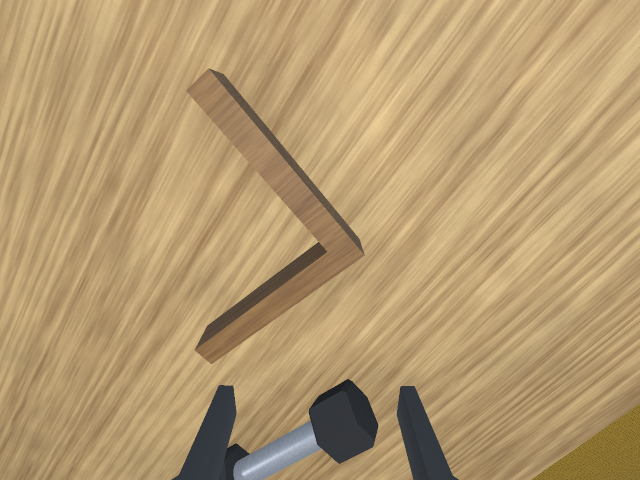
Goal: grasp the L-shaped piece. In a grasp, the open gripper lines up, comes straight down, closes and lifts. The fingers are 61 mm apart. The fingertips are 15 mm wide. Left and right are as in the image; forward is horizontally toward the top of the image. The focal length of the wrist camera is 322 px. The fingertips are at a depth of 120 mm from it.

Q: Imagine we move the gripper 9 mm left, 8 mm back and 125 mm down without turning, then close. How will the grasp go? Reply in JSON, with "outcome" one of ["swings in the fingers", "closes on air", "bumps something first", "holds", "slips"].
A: {"outcome": "holds"}

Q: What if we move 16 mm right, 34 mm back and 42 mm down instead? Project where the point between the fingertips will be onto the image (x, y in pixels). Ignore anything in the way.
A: [348, 381]

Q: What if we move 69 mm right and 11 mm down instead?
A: [488, 378]
